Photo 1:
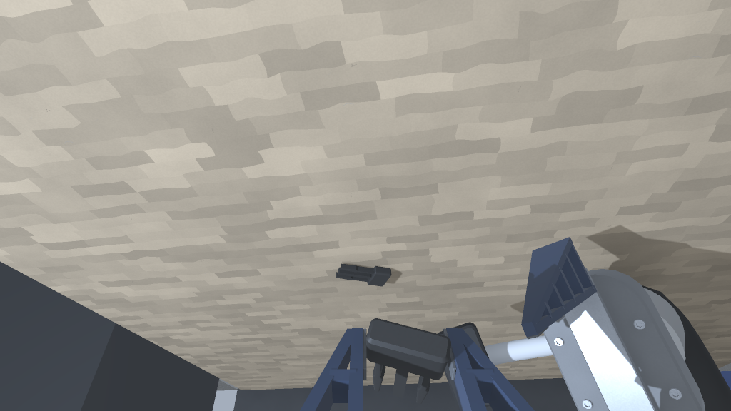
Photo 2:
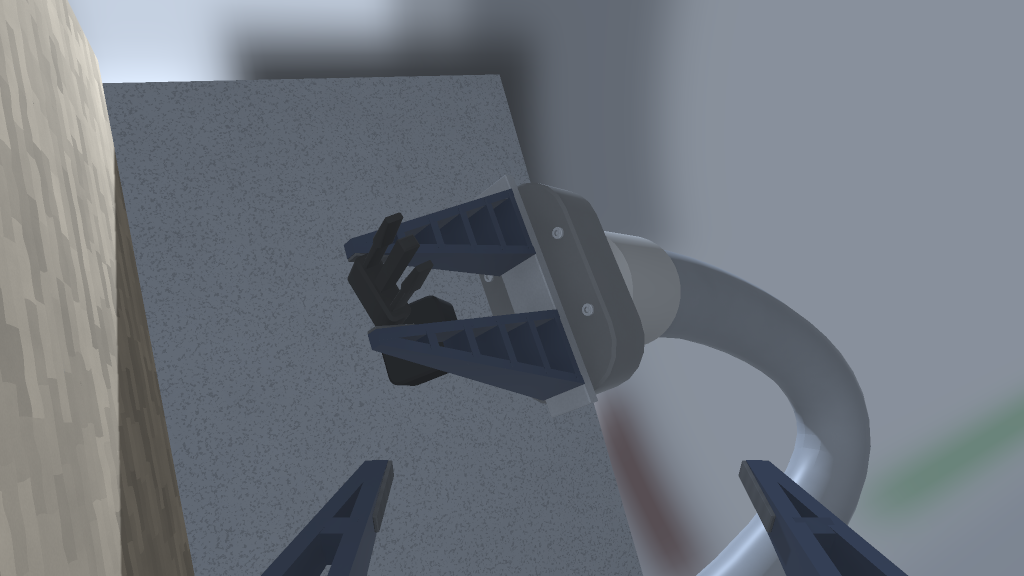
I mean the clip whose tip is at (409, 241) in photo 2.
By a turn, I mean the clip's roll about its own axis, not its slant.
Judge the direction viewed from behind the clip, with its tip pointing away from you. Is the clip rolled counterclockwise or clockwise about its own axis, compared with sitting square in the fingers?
Clockwise
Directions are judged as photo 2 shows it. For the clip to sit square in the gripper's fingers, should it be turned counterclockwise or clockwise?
Clockwise
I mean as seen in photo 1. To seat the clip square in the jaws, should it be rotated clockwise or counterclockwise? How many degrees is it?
16° counterclockwise
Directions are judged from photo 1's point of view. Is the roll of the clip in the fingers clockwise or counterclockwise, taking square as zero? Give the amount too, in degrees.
16° clockwise
